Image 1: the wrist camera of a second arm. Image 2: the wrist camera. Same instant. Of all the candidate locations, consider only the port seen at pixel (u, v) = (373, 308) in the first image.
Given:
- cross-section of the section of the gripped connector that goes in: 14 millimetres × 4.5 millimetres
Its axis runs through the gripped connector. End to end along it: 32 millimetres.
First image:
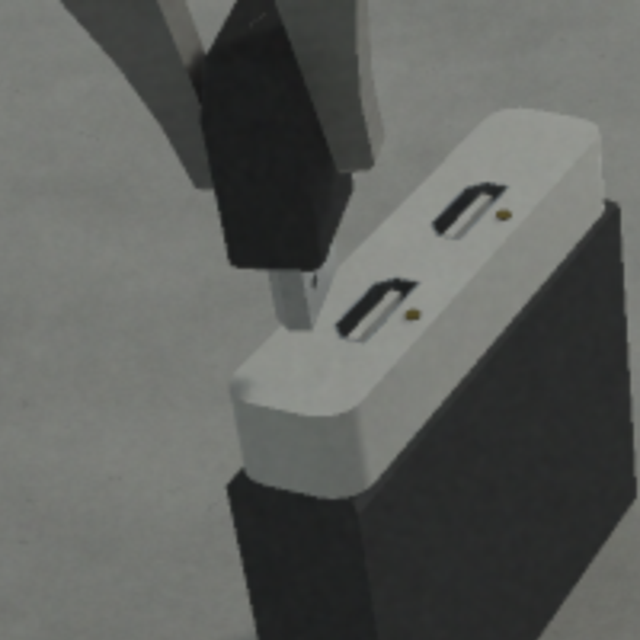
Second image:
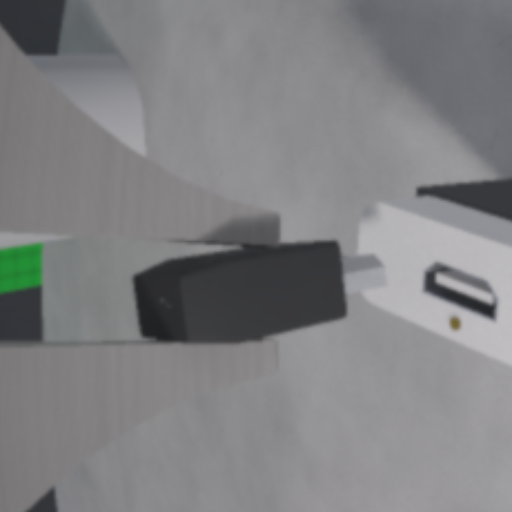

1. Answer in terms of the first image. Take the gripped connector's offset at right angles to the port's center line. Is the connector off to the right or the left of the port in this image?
The left

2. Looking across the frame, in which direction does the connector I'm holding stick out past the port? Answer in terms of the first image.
To the left.

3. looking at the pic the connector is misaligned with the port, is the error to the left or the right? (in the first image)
to the left

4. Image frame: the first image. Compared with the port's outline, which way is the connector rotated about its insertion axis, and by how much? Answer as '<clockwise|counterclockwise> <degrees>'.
counterclockwise 16

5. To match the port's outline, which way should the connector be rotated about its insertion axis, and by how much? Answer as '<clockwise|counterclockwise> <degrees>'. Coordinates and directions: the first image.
clockwise 16

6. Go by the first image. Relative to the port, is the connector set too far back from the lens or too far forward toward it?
Too far forward toward the lens, 11 mm.

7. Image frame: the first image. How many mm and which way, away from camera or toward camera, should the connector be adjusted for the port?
11 mm away from the camera.

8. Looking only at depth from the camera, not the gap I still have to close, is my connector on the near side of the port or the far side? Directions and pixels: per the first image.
It's on the near side.
